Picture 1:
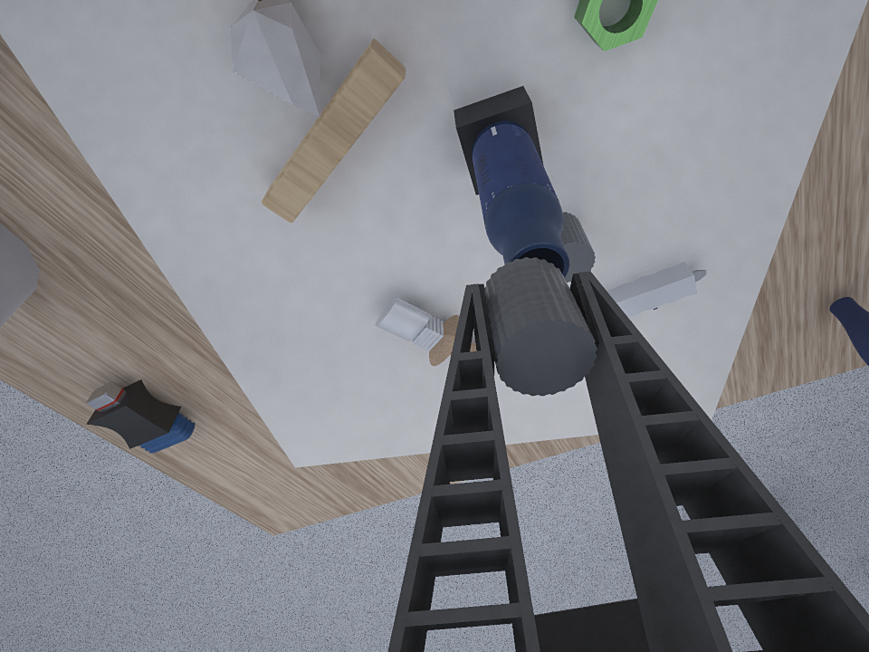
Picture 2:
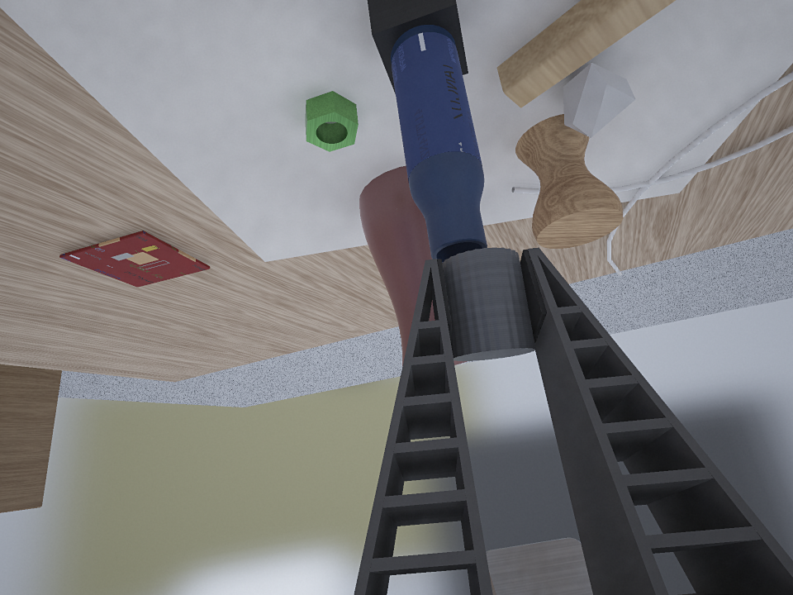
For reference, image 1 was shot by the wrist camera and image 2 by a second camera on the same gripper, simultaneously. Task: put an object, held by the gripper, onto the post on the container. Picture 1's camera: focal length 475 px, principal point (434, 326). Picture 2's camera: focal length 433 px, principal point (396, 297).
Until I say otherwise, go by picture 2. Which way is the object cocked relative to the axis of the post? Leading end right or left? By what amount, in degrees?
Right, 2.3°
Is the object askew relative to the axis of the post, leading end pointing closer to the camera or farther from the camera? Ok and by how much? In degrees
Closer, 4.5°
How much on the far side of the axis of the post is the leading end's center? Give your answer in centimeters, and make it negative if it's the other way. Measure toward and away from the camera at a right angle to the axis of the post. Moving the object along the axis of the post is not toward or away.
-0.32
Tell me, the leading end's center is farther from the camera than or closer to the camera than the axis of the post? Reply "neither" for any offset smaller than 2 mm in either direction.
Closer
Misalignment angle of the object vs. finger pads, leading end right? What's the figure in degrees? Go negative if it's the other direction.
0.0
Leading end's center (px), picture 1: (524, 294)
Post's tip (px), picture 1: (538, 269)
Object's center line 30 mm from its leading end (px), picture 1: (546, 360)
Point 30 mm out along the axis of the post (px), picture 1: (559, 338)
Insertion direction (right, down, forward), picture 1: [-0.02, -0.67, 0.74]
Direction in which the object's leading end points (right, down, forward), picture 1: [-0.03, -0.60, 0.80]
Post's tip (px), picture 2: (459, 253)
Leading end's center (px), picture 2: (478, 262)
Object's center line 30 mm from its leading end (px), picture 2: (493, 354)
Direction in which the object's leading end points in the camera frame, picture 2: [-0.09, -0.96, 0.26]
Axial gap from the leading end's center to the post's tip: 0.60 cm
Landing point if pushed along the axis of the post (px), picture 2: (475, 245)
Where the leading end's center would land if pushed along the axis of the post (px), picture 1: (521, 282)
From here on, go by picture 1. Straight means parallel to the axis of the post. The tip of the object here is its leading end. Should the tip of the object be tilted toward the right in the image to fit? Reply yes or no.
yes
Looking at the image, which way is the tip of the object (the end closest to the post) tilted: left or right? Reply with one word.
left
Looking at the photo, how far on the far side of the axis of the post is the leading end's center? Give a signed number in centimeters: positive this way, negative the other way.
0.28
